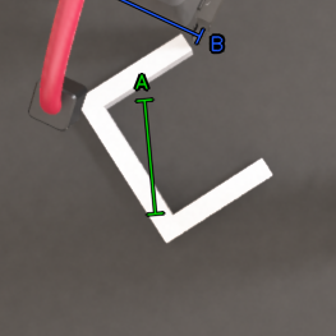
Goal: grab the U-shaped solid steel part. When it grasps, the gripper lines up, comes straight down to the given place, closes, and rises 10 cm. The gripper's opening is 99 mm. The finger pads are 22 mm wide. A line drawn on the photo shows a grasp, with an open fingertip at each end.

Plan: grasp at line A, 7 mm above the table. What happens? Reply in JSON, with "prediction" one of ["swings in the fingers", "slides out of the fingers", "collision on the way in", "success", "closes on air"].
{"prediction": "collision on the way in"}
